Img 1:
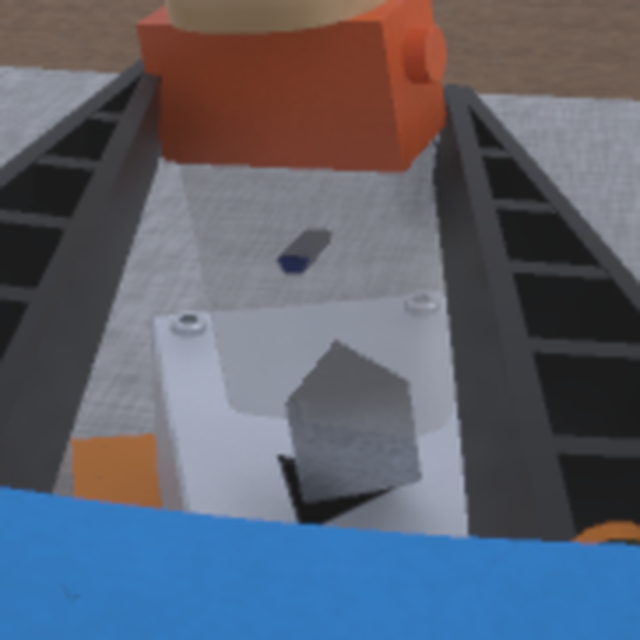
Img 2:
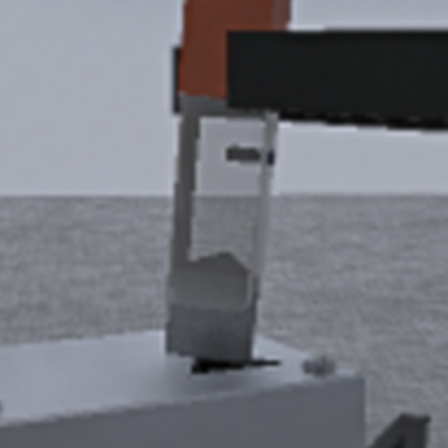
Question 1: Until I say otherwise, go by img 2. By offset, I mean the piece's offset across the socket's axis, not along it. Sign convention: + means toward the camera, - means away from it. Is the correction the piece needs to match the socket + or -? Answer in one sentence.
The correction is +.
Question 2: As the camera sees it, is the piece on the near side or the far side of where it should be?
the far side
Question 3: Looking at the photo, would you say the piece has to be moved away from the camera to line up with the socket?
No
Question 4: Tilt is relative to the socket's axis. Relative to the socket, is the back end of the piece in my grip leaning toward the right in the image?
Yes
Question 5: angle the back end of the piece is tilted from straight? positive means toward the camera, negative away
+8°
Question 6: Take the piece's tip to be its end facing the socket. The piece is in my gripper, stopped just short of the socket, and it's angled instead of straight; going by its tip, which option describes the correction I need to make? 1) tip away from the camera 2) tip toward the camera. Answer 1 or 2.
2
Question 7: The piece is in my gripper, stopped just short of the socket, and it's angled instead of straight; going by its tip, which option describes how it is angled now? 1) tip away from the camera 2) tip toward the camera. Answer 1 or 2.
1
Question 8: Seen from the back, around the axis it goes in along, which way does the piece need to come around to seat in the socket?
Counterclockwise
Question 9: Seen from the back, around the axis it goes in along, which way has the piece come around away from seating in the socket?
Clockwise
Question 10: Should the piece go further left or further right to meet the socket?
right
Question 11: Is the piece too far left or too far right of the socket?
left
